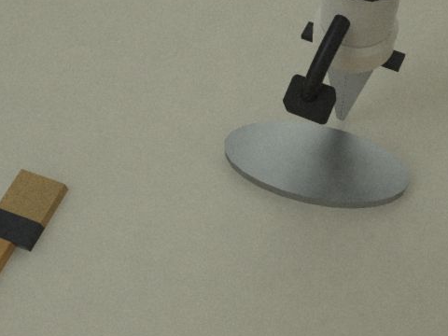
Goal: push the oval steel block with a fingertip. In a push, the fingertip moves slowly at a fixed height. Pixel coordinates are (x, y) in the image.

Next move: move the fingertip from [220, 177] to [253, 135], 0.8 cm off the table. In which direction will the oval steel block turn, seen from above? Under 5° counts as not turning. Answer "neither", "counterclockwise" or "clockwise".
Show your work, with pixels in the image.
In the image, it goes mostly up.
The center of mass is at [314, 163].
The push's line passes left of the center of mass.
Pushing up, left of the center of mass, turns it clockwise.
Answer: clockwise
